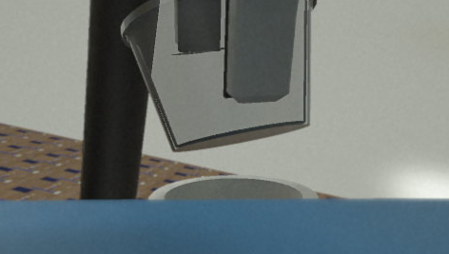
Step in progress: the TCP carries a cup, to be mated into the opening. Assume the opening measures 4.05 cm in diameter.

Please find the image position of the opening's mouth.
[233, 195]
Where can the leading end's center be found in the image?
[240, 138]
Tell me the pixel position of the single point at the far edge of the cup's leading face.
[242, 142]
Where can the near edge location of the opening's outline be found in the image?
[232, 217]
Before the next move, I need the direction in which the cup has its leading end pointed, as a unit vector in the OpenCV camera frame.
[0.19, 0.98, 0.06]
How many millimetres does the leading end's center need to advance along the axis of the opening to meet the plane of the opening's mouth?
17.7 mm
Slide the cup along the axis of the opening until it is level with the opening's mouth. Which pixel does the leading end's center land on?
[240, 201]
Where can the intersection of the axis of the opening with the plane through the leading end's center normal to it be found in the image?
[232, 134]
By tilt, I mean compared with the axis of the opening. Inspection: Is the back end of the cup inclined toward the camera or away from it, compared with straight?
The back end is inclined 13° away from the camera.
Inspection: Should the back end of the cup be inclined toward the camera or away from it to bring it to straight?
The back end should be inclined 13° toward the camera.
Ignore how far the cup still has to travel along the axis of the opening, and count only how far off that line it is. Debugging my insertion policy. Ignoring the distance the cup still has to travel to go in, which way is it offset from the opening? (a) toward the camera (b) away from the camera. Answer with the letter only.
a
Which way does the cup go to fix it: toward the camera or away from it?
Away from the camera, 6.6 mm.
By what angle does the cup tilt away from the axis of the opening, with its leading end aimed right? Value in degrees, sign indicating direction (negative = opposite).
10
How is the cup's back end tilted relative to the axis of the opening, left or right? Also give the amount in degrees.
Left, 10°
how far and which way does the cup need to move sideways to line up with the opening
2.2 mm left
